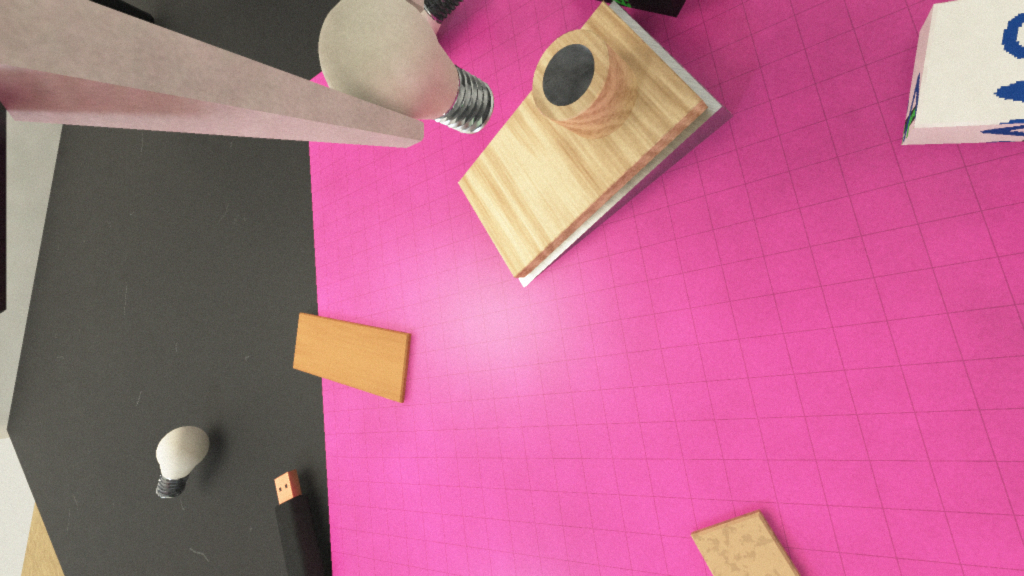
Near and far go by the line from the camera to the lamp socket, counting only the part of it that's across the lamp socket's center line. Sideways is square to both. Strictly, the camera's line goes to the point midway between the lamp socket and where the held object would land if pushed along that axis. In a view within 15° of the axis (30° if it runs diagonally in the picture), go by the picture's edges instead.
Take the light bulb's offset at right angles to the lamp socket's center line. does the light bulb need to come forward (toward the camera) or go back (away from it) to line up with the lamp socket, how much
forward, 13 mm
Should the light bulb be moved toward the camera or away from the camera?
toward the camera
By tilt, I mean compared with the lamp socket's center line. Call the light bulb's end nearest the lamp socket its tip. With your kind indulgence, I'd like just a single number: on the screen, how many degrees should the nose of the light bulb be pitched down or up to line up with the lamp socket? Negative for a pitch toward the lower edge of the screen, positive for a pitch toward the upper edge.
+2°
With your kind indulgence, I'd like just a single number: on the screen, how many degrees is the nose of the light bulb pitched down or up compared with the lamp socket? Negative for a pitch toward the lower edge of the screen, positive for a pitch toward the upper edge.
-2°
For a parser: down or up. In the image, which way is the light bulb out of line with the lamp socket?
down
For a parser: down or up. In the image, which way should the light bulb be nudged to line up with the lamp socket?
up
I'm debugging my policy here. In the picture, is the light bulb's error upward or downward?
Downward
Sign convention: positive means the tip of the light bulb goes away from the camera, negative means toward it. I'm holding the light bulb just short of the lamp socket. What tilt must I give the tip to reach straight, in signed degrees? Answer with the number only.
-2
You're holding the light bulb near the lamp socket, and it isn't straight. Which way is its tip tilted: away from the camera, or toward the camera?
away
